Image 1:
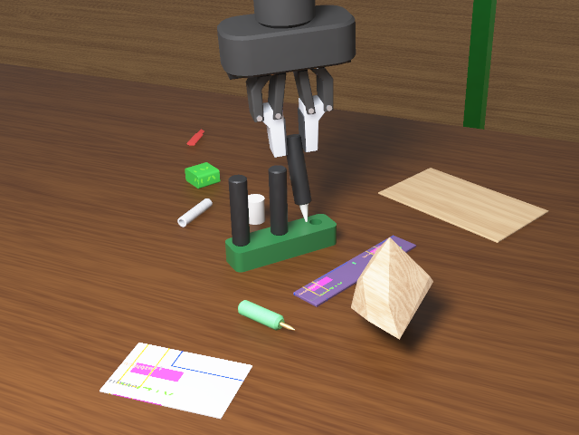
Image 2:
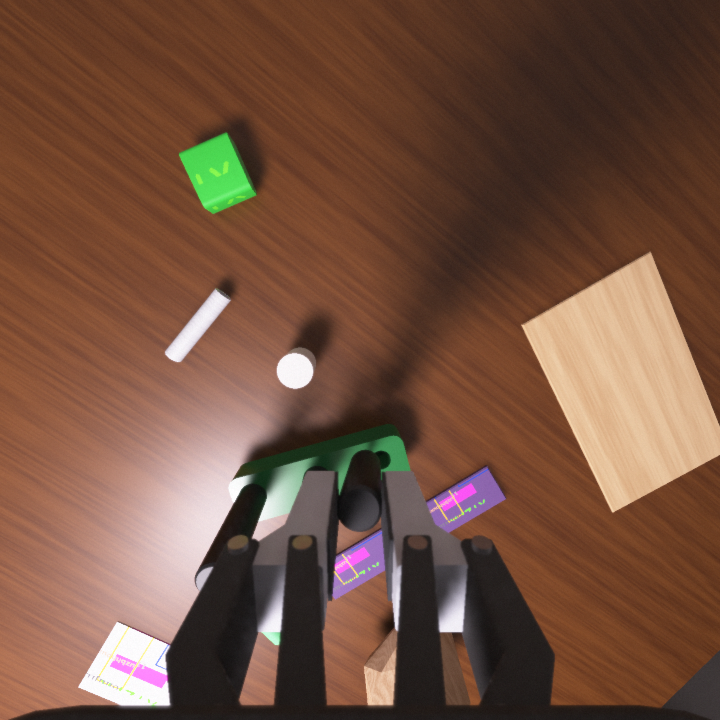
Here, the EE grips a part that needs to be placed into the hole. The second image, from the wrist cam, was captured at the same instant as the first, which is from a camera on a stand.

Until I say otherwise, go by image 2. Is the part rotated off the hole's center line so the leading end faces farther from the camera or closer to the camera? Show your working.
If it were straight, the part would be seen about 25° from end-on
It's seen about 12° from end-on
Its tail end leans 25 - 12 = 13° closer to the camera, so its leading end points farther from the camera
Answer: farther

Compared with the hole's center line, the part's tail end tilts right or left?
left

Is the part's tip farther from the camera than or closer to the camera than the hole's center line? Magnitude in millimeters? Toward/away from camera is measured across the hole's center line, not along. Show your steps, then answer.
Image 2: leading end at (366, 457), hole at (380, 460)
Image 1: leading end at (306, 221), hole at (315, 221)
Let g be the gap along the axis, d the offset away from image 2's camera, and s the offset to the right in image 2
s ≈ -7.0 mm
In image 2 it looks -3.3 mm out along the axis: 0.44 g + 0.9 d + 0.04 s = -3.3
In image 1 it looks 0.4 mm out along the axis: 0.88 g - 0.43 d + 0.2 s = 0.4
Solving: g = 0.3 mm, d = -3.5 mm
Answer: closer, 3.5 mm
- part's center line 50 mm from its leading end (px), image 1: (296, 164)
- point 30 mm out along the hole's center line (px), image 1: (315, 190)
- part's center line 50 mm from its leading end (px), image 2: (362, 485)
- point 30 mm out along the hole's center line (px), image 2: (388, 490)
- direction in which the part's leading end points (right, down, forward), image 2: [0.05, 0.06, 1.00]
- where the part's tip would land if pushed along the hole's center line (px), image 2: (366, 456)
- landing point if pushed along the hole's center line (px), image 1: (306, 221)
